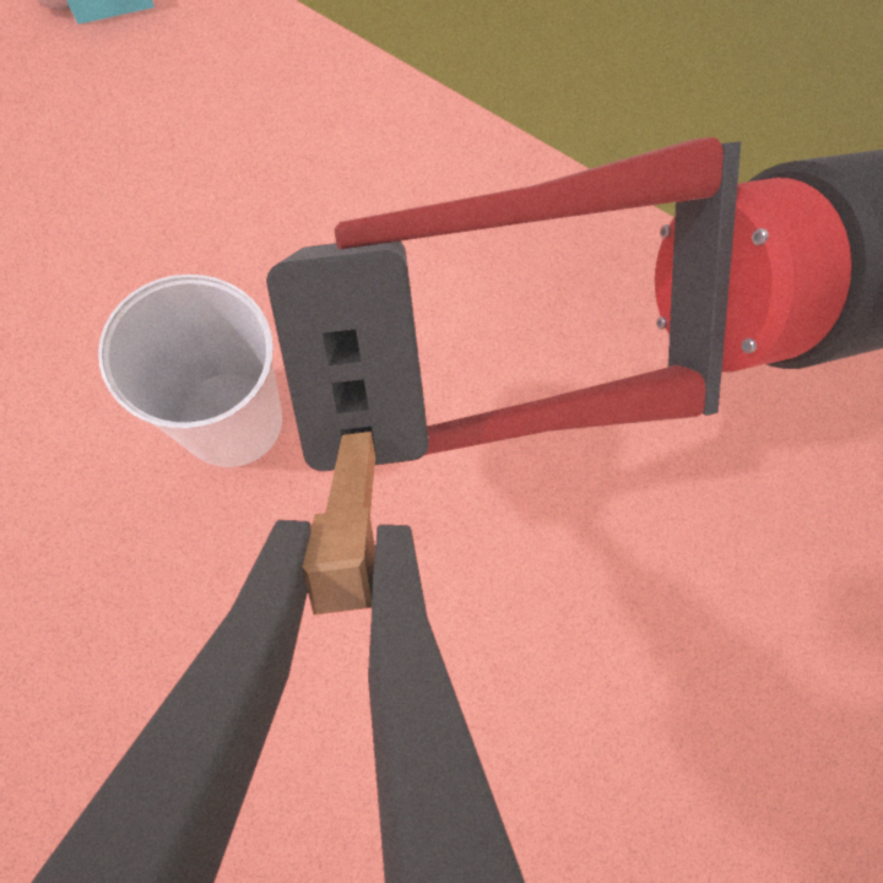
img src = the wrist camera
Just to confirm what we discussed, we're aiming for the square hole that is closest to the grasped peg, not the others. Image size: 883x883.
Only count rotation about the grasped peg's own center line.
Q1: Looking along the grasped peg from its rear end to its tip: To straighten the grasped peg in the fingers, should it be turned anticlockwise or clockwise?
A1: clockwise

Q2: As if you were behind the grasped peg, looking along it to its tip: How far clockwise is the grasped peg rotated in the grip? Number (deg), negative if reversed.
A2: -11
